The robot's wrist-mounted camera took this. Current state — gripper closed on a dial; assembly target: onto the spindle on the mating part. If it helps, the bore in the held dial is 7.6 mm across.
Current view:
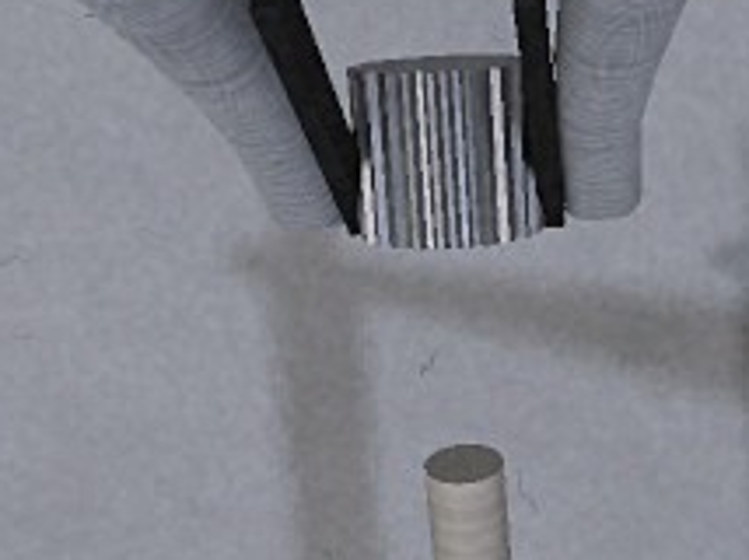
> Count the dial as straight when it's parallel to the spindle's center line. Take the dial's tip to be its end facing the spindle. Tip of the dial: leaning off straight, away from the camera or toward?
Toward
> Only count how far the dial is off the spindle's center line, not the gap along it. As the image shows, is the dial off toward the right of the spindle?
Yes
